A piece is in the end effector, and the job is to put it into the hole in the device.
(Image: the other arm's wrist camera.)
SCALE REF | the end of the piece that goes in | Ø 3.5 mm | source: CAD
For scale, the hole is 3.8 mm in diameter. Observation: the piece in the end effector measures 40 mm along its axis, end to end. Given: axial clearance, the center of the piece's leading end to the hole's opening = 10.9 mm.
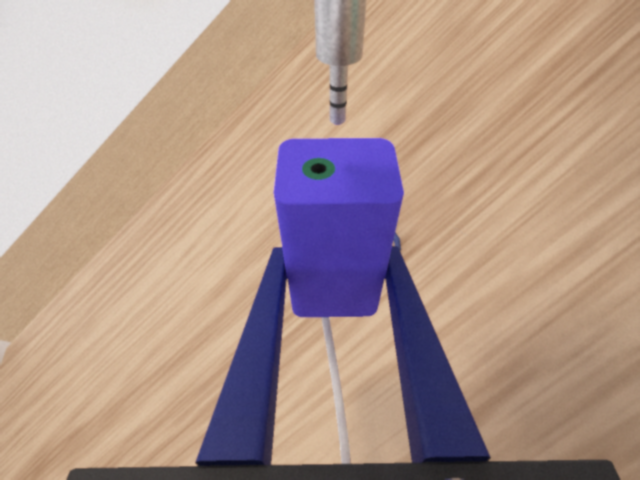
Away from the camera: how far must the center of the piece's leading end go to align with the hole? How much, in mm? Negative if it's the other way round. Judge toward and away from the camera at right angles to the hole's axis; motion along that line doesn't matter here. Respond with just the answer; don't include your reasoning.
-2
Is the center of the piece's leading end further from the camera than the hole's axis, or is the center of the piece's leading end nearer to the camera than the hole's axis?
Further
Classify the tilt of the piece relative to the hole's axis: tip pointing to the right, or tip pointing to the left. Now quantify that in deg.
0.0°
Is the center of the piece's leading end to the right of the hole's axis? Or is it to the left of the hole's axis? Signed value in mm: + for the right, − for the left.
4
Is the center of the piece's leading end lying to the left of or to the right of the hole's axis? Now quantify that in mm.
Right, 4 mm
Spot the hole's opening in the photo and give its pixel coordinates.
(318, 168)
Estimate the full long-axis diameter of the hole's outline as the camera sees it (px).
16 px
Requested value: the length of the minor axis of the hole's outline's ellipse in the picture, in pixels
11 px
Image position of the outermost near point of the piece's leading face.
(337, 125)
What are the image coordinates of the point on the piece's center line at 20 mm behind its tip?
(340, 18)
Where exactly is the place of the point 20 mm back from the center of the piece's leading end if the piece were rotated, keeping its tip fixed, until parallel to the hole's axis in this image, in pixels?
(340, 18)
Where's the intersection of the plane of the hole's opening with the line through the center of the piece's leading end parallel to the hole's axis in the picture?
(336, 162)
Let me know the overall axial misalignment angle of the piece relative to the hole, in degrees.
0.0°
